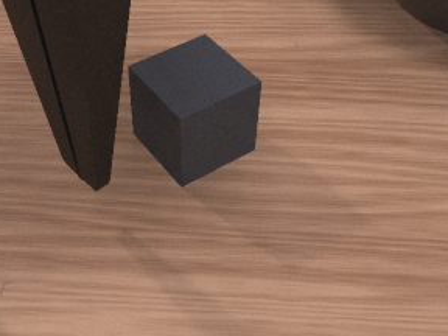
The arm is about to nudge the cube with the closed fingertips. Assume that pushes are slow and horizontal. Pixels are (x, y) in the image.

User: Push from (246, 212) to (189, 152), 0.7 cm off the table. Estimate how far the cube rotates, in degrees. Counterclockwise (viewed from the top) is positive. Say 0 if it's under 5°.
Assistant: -27
